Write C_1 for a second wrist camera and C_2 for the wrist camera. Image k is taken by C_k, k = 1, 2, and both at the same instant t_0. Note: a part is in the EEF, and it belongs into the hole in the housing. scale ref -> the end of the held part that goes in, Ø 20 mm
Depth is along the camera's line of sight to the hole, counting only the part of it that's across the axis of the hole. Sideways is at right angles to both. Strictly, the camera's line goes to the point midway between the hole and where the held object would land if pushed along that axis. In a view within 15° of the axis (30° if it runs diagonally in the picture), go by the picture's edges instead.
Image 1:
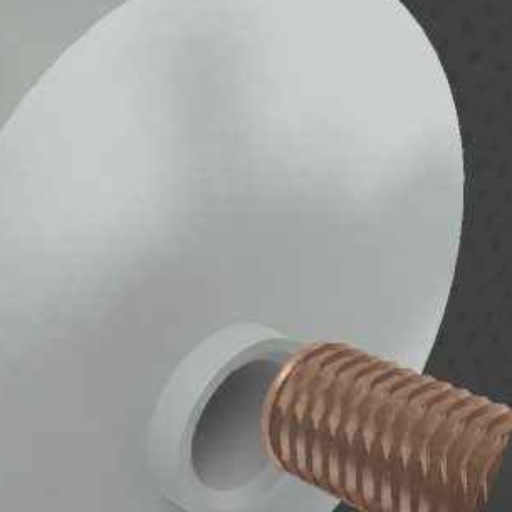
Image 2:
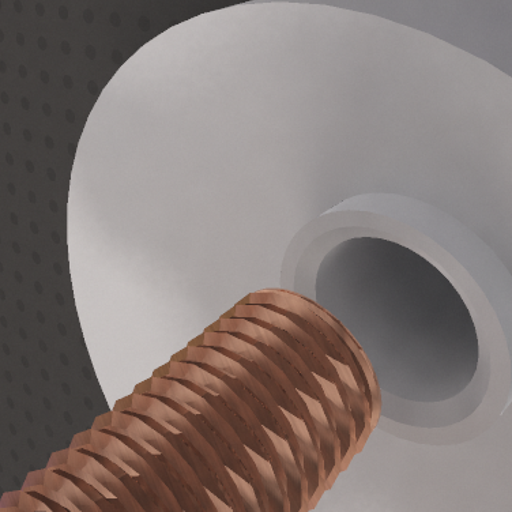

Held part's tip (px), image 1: [310, 404]
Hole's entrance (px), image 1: [254, 429]
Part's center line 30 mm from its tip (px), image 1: [468, 475]
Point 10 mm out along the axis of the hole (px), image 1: [302, 455]
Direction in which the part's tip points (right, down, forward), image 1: [-0.76, -0.13, 0.63]
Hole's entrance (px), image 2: [382, 325]
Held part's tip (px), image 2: [306, 361]
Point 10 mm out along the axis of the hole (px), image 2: [340, 362]
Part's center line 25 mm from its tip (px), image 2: [174, 492]
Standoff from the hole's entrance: 7.7 mm
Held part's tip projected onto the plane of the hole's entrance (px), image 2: [338, 334]
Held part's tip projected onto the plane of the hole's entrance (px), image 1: [273, 386]
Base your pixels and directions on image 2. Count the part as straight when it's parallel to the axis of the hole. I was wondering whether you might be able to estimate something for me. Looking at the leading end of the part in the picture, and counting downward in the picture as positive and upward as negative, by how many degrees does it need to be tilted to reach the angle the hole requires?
+4°
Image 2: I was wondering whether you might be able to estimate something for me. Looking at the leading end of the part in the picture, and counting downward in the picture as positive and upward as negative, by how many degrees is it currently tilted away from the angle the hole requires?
-4°
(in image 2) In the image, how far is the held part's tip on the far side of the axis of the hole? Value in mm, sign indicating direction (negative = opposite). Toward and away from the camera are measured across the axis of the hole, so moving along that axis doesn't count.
6.4
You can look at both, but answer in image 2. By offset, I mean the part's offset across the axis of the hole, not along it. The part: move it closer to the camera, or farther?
Closer
